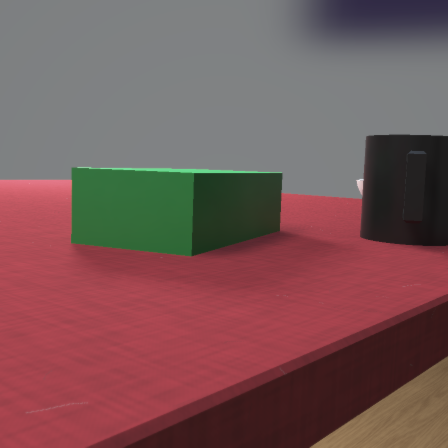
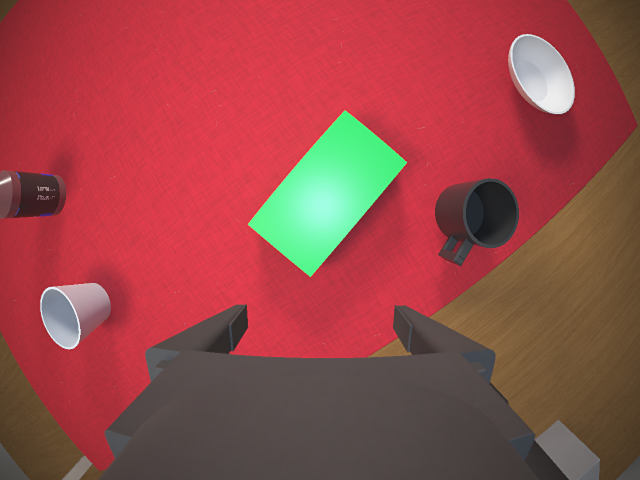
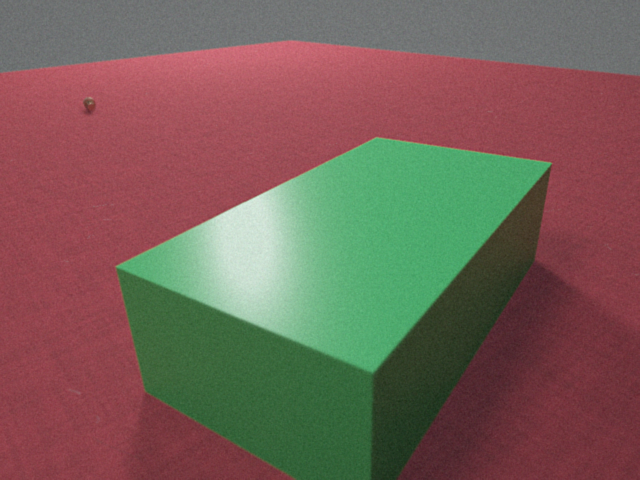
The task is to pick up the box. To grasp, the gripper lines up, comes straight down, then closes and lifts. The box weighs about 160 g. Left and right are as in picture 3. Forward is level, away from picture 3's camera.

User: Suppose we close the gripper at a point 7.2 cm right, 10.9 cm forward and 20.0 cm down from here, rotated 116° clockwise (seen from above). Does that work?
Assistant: No.
